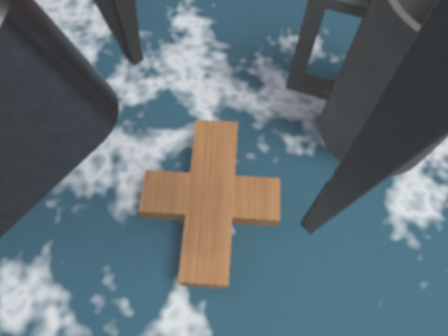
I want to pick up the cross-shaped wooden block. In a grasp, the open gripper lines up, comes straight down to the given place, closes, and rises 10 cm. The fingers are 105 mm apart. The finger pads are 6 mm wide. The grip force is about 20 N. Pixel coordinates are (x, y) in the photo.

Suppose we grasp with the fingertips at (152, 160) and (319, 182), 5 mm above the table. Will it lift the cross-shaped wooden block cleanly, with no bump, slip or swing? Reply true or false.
true
